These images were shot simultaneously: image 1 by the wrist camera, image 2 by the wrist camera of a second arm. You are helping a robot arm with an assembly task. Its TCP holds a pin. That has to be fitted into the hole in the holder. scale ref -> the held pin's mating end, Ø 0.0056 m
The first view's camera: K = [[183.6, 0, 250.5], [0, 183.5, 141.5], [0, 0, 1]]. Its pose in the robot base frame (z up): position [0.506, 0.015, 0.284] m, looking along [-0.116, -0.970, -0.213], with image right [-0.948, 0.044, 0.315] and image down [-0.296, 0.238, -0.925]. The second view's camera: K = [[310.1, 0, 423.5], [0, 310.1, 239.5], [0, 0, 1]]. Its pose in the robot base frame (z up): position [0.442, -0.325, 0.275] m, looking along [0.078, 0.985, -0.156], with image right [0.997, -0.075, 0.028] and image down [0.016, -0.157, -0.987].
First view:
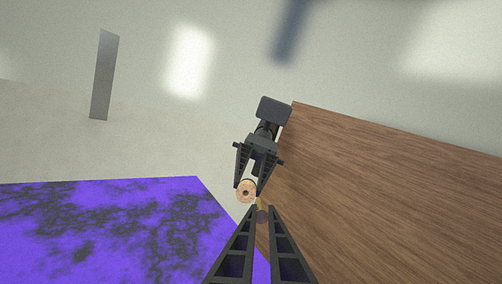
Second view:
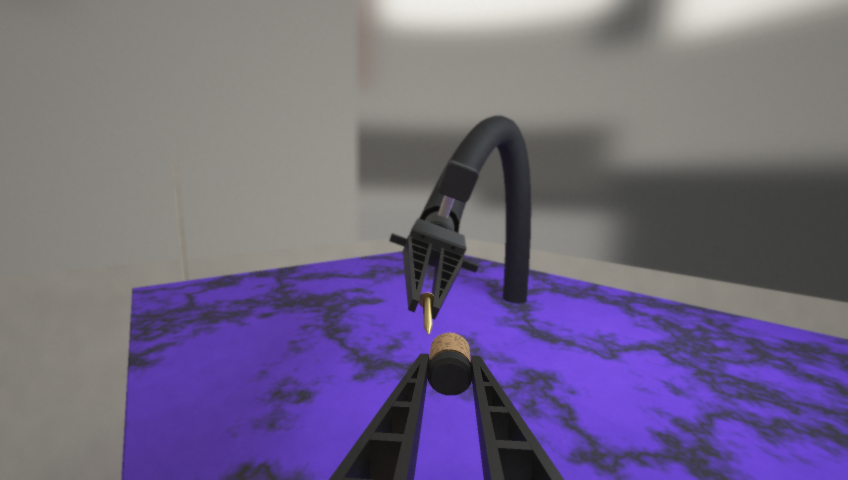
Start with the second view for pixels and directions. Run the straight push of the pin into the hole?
Not yet. Swing the pin's tail end 6° right, pivoting on its tip. Move the pin 12.7 mm right and 3.8 mm farther from the camera. Then slide it straight in.
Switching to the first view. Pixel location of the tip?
(257, 197)
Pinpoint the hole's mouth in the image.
(245, 193)
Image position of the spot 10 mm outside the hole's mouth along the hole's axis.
(244, 197)
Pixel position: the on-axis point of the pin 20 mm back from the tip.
(259, 205)
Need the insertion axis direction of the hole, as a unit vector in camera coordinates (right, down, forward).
[0.07, -0.09, 0.99]
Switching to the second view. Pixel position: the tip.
(428, 334)
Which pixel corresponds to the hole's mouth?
(449, 350)
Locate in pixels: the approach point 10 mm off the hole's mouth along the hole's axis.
(449, 339)
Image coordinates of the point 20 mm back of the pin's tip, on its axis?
(427, 316)
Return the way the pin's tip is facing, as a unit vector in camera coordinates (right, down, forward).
[0.01, 0.29, -0.96]
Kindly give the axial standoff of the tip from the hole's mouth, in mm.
7.7
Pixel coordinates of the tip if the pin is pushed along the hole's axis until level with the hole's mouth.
(427, 342)
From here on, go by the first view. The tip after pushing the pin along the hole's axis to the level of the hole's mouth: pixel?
(257, 194)
